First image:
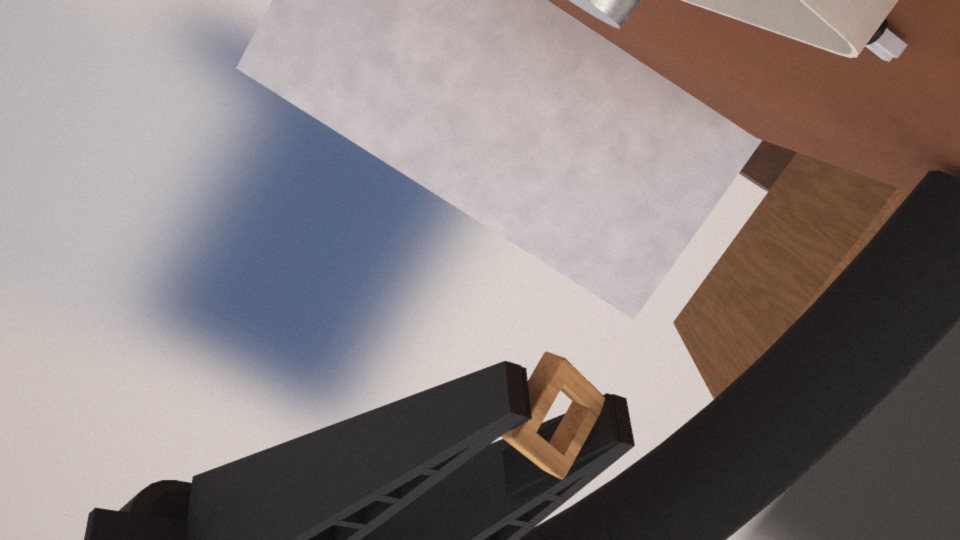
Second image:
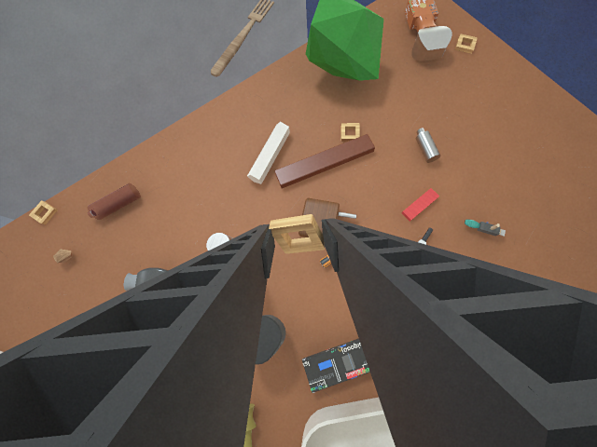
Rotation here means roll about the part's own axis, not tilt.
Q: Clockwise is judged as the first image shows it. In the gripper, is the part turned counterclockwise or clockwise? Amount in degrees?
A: 17.7° clockwise
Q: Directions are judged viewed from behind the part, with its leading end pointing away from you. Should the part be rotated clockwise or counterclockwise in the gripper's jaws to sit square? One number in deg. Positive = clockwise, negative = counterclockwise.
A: 17.7
